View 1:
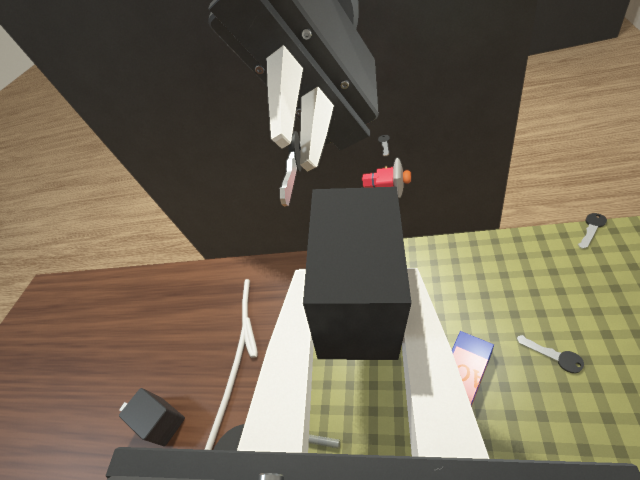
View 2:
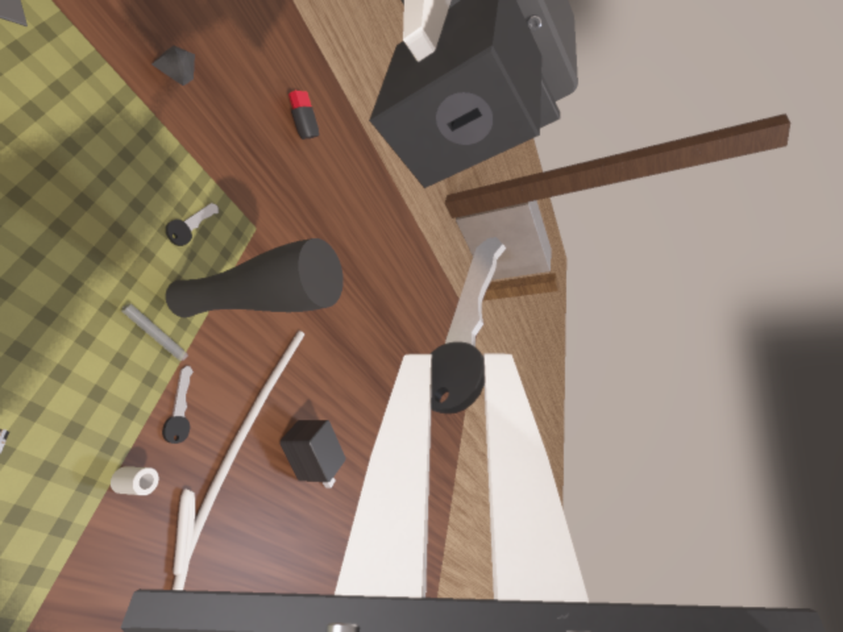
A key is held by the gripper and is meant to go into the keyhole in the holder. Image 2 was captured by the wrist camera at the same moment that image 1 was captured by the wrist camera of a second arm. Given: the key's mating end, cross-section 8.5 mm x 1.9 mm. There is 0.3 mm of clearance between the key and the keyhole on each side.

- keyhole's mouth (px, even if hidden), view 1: (357, 218)
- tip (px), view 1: (283, 201)
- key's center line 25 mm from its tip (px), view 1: (290, 170)
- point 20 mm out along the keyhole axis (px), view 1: (356, 178)
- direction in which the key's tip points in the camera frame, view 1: [-0.05, 0.65, -0.76]
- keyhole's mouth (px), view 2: (464, 119)
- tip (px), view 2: (493, 239)
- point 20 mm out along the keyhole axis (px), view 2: (455, 170)
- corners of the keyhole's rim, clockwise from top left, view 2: (446, 123), (477, 107), (482, 115), (451, 131)
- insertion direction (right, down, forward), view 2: [0.15, -0.83, 0.54]
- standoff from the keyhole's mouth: 15.0 mm
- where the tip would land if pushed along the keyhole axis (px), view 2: (496, 203)
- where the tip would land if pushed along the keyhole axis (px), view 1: (278, 230)
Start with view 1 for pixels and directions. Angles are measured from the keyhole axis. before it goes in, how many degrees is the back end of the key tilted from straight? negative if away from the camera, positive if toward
-12°
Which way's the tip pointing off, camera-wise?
Toward the camera.
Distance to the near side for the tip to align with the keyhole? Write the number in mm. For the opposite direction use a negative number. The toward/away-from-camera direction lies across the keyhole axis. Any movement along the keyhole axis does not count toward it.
9.7
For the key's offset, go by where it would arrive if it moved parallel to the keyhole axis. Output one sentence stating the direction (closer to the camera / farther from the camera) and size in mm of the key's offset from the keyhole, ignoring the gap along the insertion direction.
The key is 9.7 mm farther from the camera.
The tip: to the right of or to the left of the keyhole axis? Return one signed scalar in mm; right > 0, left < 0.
-27.2
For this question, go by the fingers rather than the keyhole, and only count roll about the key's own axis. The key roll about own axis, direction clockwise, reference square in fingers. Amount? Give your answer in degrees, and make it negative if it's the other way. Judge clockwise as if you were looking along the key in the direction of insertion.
-31
